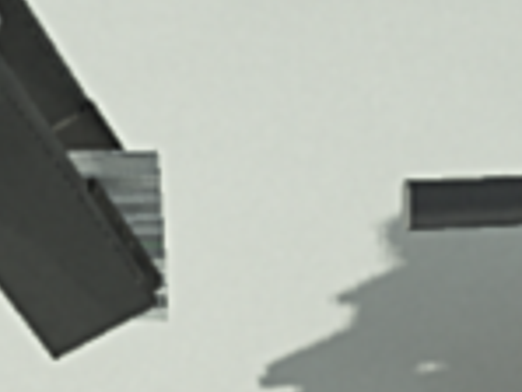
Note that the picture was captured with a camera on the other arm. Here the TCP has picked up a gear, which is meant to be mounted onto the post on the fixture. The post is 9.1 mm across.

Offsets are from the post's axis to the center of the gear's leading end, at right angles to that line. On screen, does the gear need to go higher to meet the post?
Yes
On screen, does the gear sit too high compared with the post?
No
